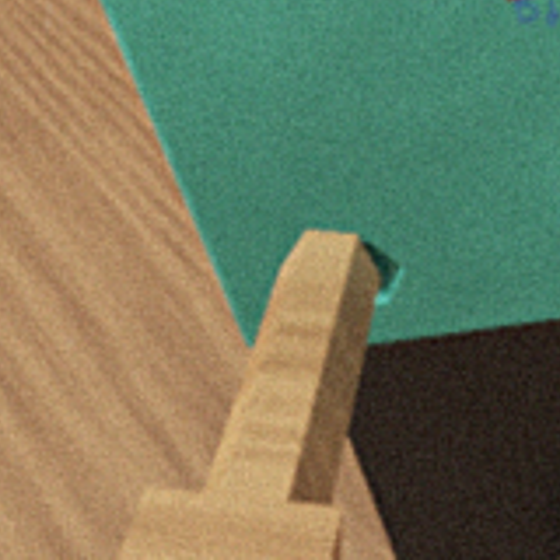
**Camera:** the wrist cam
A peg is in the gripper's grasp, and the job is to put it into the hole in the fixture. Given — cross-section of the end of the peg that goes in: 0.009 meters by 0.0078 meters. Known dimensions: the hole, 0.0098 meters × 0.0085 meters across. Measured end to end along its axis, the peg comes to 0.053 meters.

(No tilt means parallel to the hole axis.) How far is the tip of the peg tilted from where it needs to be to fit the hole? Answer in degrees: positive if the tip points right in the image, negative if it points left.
+7°

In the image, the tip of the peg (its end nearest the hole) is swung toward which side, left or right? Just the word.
right

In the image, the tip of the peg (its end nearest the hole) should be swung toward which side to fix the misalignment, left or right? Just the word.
left

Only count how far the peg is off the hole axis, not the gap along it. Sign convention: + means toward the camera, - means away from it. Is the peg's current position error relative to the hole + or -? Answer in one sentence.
The error is +.

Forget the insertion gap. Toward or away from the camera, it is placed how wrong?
Too much toward the camera

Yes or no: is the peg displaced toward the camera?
Yes

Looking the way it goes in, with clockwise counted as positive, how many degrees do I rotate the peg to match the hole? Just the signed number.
-14

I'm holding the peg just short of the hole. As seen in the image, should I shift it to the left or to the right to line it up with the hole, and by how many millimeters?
To the right, 2 mm

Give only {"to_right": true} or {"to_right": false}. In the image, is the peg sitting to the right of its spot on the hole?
{"to_right": false}

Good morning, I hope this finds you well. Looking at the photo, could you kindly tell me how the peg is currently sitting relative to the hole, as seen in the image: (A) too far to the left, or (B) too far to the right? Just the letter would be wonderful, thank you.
A

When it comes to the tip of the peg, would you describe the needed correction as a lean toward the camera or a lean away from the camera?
Toward
